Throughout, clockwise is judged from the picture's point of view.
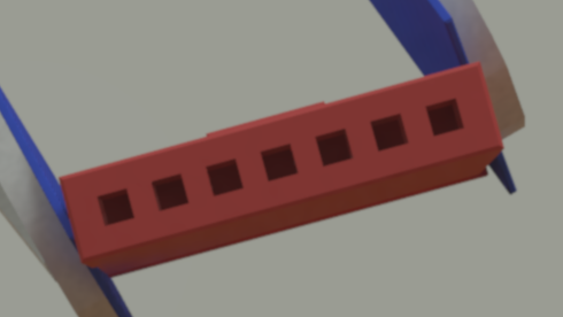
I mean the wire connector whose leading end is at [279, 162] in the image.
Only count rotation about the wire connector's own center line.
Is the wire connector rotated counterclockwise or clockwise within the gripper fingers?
Clockwise
